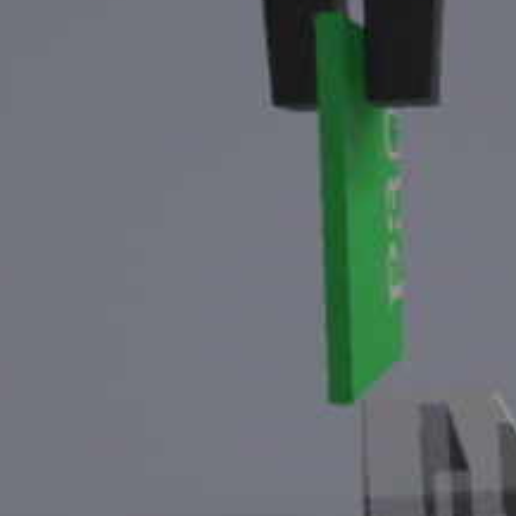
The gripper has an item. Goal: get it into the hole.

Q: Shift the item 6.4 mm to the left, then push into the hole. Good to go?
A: Not yet. That move goes the wrong way. Swing the item's rear end 2° to the left, pivoting on its leading end. Twist it 12° anticlockwise, as seen from its rear end. Shift the item 6.4 mm to the right. Then push it straight in.

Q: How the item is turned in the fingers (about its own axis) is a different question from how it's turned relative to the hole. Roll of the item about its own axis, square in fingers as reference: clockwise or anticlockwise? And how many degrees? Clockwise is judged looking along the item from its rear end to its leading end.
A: 4° clockwise
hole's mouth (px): [440, 433]
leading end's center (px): [370, 378]
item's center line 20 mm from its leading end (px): [364, 165]
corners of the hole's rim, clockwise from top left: [417, 405], [446, 403], [470, 470], [433, 472]
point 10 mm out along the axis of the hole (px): [434, 330]
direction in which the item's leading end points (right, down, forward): [0.03, 0.99, 0.15]
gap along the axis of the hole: 5.8 mm
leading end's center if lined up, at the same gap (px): [437, 374]
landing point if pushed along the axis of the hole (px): [374, 437]
